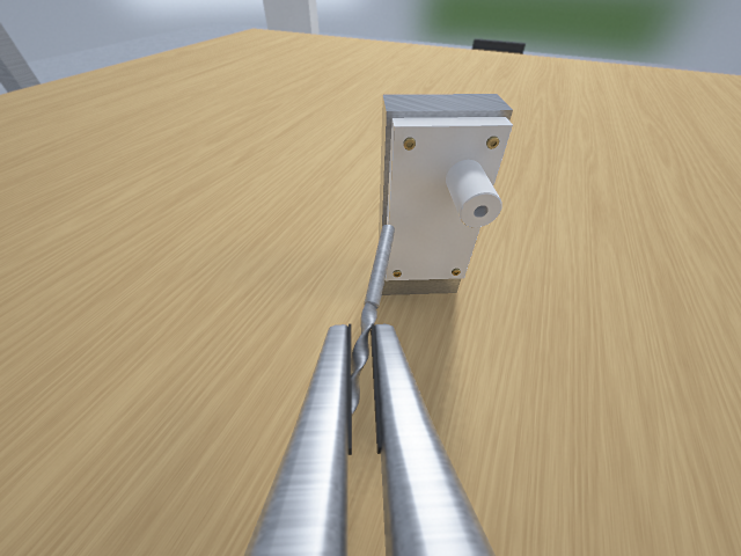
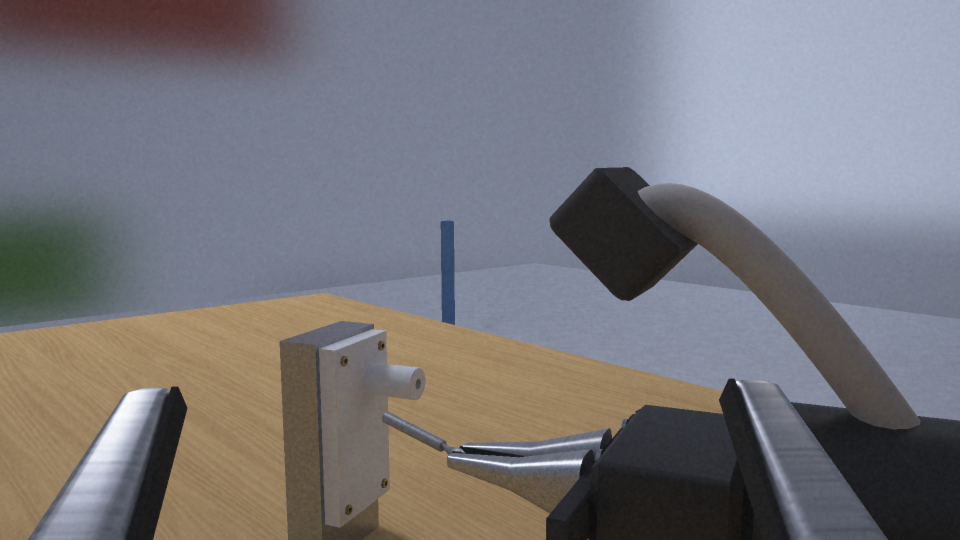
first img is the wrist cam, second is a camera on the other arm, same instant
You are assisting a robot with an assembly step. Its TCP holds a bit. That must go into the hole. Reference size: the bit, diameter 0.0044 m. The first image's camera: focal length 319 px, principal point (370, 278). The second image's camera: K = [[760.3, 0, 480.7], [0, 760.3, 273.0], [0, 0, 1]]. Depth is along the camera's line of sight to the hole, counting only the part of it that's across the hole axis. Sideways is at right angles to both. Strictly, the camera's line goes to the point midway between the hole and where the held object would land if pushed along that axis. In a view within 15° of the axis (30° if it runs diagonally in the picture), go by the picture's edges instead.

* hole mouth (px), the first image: (481, 211)
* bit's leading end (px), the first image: (388, 228)
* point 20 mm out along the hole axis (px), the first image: (501, 252)
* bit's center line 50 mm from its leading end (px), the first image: (354, 379)
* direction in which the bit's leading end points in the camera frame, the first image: [0.20, -0.82, 0.54]
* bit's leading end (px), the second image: (385, 416)
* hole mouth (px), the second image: (418, 384)
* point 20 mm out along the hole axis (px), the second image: (461, 389)
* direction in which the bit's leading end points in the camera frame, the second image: [-0.78, -0.26, 0.57]
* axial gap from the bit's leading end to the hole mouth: 1.7 mm
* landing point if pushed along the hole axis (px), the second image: (381, 416)
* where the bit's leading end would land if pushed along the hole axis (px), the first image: (388, 224)
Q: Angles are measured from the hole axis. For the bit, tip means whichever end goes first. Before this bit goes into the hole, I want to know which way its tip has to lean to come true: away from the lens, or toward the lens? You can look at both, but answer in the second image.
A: Toward the lens
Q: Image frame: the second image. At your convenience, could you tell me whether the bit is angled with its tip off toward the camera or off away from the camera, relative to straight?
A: Away
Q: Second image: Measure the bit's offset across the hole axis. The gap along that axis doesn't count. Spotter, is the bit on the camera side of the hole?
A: Yes
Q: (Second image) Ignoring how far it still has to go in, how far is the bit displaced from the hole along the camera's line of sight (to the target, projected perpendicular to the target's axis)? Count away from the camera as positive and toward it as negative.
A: -26.7 mm
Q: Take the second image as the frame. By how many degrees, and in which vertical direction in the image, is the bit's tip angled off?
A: 14.4° up
